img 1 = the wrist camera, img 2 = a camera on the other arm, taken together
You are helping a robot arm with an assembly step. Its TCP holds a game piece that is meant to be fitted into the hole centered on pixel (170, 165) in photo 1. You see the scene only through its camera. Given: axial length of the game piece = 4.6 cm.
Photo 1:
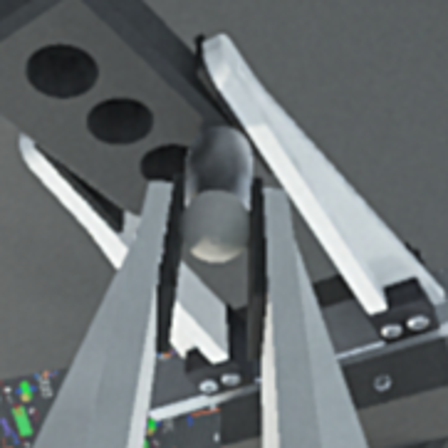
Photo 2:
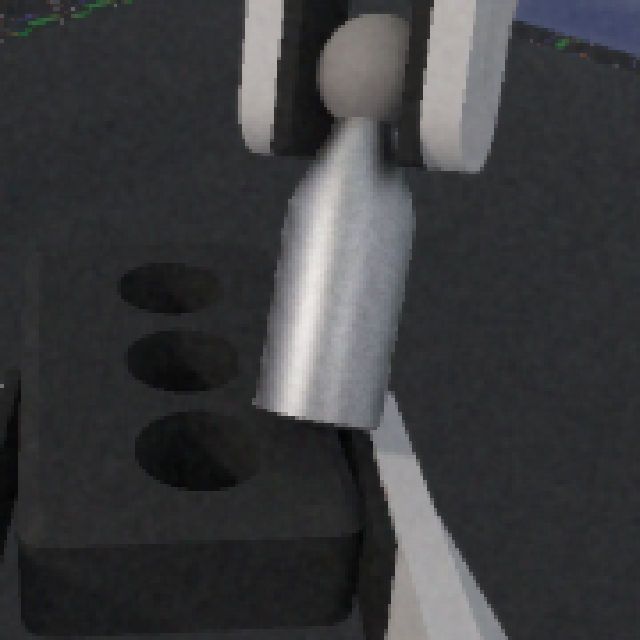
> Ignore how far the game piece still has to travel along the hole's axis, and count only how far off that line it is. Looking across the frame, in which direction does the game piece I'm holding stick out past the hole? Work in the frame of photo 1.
To the right.
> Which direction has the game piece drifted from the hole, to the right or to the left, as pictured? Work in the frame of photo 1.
It has drifted to the right.
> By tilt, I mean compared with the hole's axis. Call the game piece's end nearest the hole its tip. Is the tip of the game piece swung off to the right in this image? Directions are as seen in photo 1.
Yes.
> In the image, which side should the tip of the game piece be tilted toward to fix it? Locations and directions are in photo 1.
Left
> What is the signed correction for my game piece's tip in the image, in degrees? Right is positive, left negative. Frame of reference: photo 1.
-4.7°
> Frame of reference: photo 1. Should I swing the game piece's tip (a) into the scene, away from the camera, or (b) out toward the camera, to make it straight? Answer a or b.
b
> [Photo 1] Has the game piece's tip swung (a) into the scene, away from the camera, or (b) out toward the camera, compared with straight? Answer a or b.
a
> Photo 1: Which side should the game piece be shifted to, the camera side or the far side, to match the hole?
The far side, 6.3 mm.
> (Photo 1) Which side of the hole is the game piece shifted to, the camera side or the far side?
The camera side, 6.3 mm.
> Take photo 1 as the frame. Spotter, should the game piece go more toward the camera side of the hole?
No
